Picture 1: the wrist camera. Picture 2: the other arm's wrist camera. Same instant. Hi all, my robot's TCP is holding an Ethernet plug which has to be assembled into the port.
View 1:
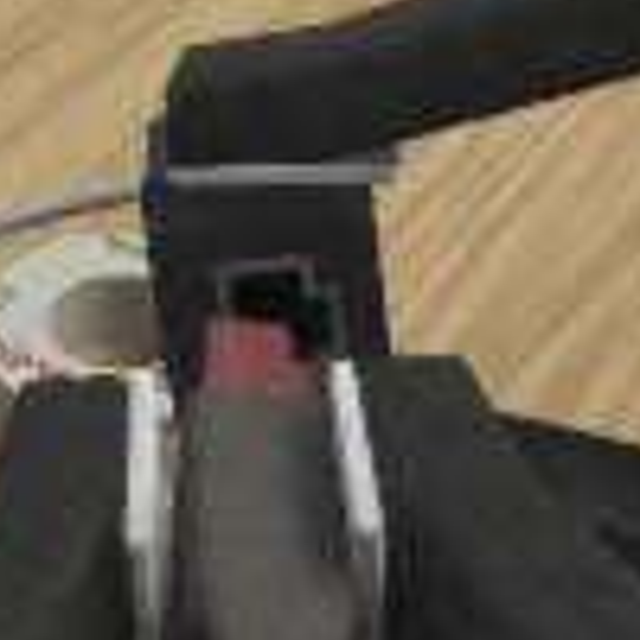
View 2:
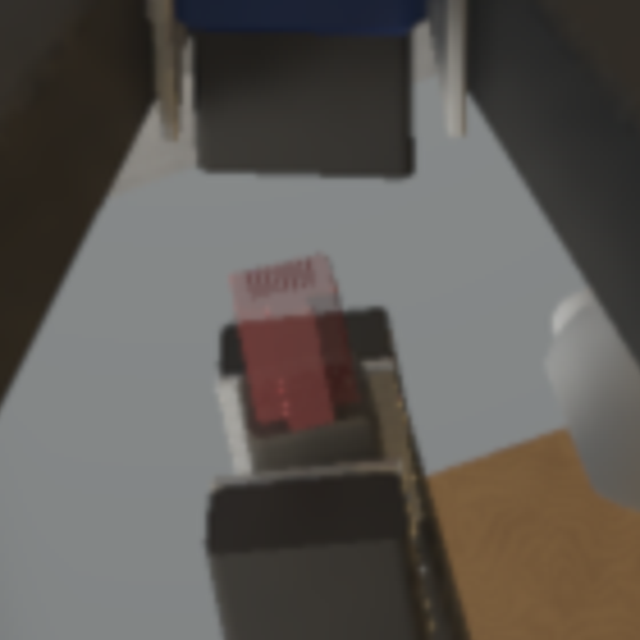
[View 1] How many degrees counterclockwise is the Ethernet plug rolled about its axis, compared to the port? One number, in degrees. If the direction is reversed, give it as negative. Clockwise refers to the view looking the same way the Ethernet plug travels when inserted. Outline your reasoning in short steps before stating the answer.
Across its tip, its midline runs from (190, 375) to (292, 385)
Matched to the port, that would run from (190, 385) to (292, 374)
So it's rolled about 14° clockwise
So: -14
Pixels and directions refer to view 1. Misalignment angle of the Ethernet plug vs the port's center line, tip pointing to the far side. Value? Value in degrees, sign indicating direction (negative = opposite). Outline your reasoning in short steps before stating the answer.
Tip at (241, 380)
30 mm back along its center line: (255, 580)
If it were straight, that would be at (250, 531)
The difference has a component of 50.6 px to the far side
At about 12.95 px/mm, that's 50.6 / 12.95 = 3.9 mm
Its back end leans asin(3.9 / 30) = 7° that way, so its tip points to the near side
So: -7
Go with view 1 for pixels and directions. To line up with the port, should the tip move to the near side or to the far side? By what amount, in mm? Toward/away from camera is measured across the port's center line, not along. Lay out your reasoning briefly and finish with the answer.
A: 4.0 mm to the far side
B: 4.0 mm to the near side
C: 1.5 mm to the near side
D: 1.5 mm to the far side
View 1: tip at (241, 380), port at (271, 329)
View 2: tip at (281, 281), port at (309, 114)
Let g be the gap along the axis, d the offset away from view 1's camera, and s the offset to the right in view 1
s ≈ -3.2 mm
In view 1 it looks 4.0 mm out along the axis: 0.34 g + 0.94 d + 0.02 s = 4.0
In view 2 it looks 17.6 mm out along the axis: 0.84 g + 0.02 d + 0.55 s = 17.6
Solving: g = 23.1 mm, d = -4.0 mm
So: A
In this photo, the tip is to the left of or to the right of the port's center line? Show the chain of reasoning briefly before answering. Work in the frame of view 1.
Tip at (241, 380), port at (271, 329)
Gap along the axis ≈ 23.2 mm
Pushed straight in, it lands at (236, 294)
Its miss has a component of 32.6 px left
Scale that way ≈ 10.34 px/mm
Offset = 32.6 / 10.34 = 3.2 mm
So: left
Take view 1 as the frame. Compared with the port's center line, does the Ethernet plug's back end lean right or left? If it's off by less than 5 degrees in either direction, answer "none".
none
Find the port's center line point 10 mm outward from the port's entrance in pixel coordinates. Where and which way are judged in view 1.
(275, 366)
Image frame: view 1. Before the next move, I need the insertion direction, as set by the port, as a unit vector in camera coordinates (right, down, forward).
[0.07, -0.20, 0.98]
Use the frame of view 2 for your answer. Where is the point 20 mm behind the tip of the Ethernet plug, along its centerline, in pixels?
(311, 428)
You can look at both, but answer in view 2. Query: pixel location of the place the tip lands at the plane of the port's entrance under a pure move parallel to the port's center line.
(273, 97)
